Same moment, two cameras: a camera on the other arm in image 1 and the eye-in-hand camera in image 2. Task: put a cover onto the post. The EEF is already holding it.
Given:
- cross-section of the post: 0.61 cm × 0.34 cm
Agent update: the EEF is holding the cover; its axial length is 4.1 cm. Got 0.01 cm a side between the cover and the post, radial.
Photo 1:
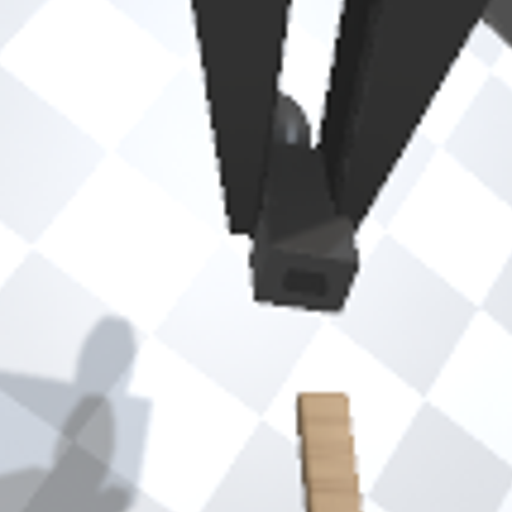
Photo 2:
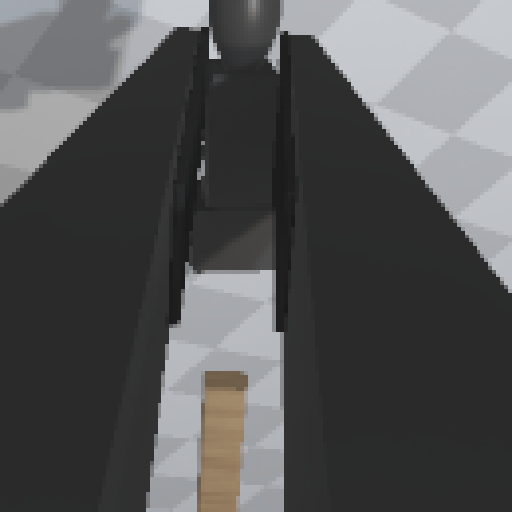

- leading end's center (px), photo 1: (307, 282)
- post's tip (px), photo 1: (321, 400)
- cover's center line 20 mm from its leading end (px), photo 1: (290, 188)
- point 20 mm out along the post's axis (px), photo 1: (307, 275)
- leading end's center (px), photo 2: (234, 254)
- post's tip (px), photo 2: (225, 380)
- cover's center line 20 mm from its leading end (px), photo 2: (240, 111)
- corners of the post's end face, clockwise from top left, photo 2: (203, 370), (247, 372), (247, 390), (202, 387)
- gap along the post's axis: 19.9 mm
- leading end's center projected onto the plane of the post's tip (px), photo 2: (226, 374)
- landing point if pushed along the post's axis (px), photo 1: (320, 406)
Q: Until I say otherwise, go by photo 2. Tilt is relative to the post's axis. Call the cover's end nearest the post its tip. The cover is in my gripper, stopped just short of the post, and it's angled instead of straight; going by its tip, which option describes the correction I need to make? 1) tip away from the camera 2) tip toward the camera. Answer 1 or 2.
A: 1
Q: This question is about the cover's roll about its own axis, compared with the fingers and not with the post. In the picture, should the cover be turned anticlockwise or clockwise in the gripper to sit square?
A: clockwise
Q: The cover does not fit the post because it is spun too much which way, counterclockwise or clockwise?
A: counterclockwise
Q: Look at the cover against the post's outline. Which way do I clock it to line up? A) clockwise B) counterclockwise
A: A
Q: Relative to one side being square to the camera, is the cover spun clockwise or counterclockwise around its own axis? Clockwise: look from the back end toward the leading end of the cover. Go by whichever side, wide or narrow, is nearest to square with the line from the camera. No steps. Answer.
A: counterclockwise
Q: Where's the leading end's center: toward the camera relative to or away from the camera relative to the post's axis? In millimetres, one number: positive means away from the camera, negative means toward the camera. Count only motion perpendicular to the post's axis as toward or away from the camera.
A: +1.2
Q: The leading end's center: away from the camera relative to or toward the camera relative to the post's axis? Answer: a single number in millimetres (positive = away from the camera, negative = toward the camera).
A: +1.2
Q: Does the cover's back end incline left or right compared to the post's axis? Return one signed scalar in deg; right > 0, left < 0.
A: -1
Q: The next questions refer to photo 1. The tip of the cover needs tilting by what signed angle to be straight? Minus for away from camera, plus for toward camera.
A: -7°
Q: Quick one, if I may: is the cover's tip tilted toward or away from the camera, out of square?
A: Toward
